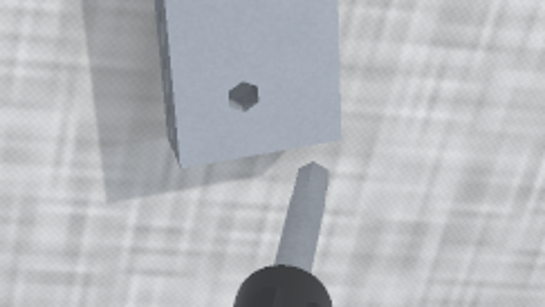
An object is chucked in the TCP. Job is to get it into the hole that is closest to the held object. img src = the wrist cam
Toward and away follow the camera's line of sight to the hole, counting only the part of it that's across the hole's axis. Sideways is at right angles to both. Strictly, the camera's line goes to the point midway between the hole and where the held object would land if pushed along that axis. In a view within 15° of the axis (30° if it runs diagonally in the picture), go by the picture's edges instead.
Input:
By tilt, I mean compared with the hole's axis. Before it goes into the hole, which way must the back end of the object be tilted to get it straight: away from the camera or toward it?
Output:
The back end must be tilted 15° away from the camera.
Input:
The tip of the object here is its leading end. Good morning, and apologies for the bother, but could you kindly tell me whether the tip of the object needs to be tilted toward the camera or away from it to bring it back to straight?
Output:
Toward
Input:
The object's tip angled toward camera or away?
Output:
away
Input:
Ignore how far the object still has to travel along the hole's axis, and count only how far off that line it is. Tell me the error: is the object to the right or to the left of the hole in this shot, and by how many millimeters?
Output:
To the right, 3.7 millimeters
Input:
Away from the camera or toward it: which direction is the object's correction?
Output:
Away from the camera.
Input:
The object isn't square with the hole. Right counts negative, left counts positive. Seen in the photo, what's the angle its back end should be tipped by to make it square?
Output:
-16°
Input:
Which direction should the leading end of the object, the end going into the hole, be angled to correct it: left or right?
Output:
left
